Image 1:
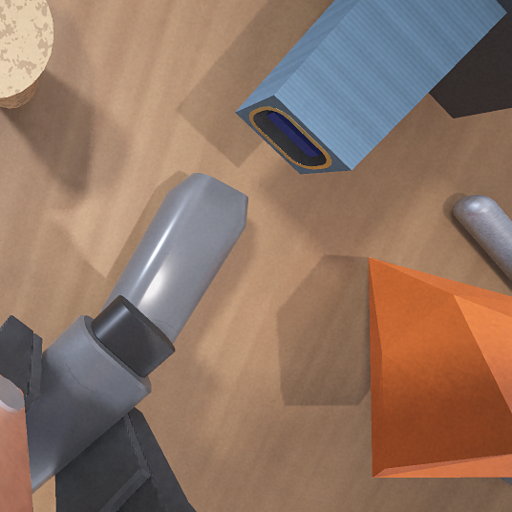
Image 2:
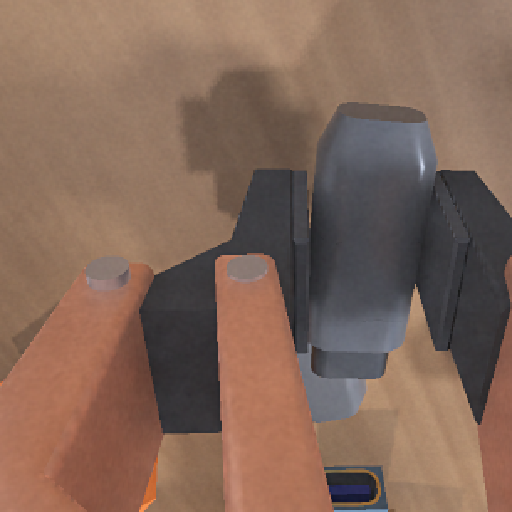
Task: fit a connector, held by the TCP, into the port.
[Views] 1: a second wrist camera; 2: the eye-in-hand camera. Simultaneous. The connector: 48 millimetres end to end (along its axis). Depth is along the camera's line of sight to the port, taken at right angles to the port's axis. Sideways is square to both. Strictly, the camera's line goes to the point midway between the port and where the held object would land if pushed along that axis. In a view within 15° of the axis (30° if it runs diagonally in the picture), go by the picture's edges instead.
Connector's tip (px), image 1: (147, 321)
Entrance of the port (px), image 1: (288, 139)
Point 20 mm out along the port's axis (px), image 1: (206, 226)
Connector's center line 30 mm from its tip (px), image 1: (39, 421)
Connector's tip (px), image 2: (347, 366)
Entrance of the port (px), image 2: (345, 487)
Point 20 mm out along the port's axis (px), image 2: (352, 426)
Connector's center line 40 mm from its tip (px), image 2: (375, 163)
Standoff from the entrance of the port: 40 mm
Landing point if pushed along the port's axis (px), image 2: (334, 501)
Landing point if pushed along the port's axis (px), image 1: (314, 146)

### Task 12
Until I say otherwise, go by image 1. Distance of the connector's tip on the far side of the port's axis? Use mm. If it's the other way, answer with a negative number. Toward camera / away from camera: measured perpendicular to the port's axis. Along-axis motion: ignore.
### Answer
-2

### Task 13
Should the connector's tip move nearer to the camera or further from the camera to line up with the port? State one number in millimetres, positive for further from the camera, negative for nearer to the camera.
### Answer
2

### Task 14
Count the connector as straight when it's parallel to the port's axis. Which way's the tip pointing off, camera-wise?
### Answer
Toward the camera.

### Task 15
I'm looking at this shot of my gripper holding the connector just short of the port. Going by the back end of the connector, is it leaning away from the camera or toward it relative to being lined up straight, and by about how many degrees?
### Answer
Away from the camera, 2.0°

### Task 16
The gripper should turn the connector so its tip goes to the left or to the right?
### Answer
So the tip goes to the left.

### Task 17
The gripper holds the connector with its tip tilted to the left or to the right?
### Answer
The tip is tilted to the right.

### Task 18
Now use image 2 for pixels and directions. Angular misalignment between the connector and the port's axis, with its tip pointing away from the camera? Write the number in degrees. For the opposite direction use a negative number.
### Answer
-3.6

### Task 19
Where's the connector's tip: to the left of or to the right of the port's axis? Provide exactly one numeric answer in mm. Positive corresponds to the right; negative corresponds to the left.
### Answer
-2
